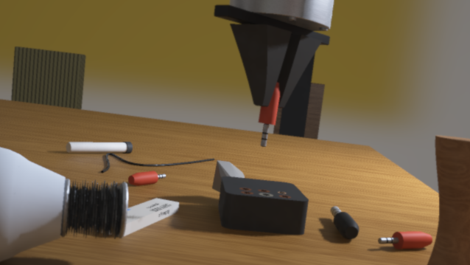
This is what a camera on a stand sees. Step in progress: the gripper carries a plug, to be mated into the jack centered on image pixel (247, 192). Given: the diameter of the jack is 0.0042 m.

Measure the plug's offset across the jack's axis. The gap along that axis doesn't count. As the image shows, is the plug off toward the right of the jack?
Yes
